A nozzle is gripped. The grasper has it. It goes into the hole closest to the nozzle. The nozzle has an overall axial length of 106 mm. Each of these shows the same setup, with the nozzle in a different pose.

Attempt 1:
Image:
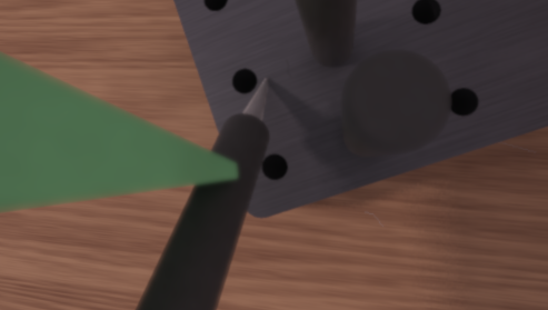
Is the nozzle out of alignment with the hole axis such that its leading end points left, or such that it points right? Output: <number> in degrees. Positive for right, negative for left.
3
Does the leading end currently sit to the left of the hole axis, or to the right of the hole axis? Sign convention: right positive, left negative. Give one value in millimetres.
6.0
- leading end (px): [266, 80]
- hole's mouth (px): [244, 81]
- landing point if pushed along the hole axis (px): [267, 80]

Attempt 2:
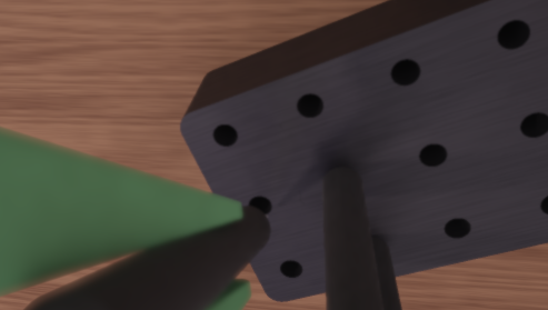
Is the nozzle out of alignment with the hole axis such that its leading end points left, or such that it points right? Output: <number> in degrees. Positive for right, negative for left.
8
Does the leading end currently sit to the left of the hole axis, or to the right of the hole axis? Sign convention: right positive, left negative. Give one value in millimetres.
1.9
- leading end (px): [265, 216]
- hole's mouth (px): [260, 206]
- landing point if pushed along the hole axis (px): [266, 205]

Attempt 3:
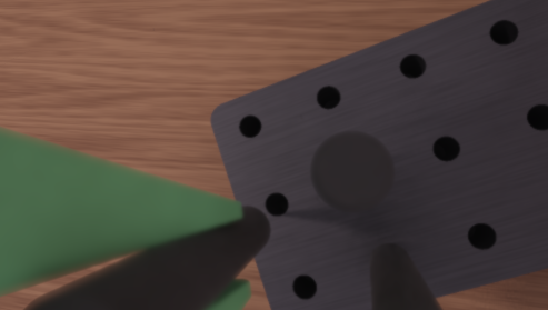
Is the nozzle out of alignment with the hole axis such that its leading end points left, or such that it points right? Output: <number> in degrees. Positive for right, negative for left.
-2
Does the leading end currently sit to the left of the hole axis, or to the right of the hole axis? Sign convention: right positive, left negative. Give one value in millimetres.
-2.1
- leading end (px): [265, 216]
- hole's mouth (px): [276, 204]
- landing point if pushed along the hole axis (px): [269, 214]

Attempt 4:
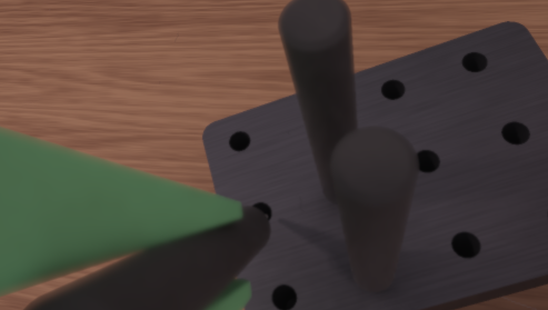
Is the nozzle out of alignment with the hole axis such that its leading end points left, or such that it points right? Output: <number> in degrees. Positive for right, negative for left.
0
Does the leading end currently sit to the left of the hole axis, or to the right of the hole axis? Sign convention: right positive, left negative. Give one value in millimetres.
2.3
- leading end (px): [265, 216]
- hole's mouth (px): [260, 213]
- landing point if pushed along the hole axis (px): [268, 220]
